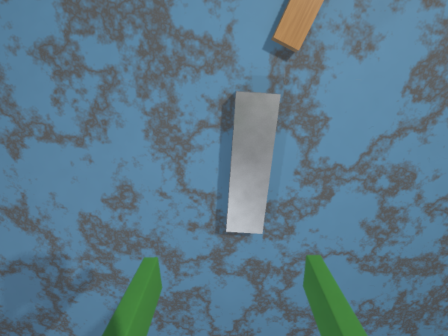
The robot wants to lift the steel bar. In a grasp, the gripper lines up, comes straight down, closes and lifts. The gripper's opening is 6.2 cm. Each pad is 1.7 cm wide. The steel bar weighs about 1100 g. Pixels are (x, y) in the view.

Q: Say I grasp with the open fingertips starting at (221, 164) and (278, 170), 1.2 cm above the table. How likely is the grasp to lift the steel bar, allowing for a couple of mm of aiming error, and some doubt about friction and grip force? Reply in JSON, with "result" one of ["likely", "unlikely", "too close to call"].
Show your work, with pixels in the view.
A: Way in: clear.
The fingers overlap it by 1.1 cm from their tips.
Width at the pads: 4.2 cm
Once gripped, the pads press on it head-on.
Weight: about 1100 g
Center of mass: (249, 166), 0.1 cm horizontally from the middle of where it's gripped
The pads can hold that.
Answer: {"result": "likely"}
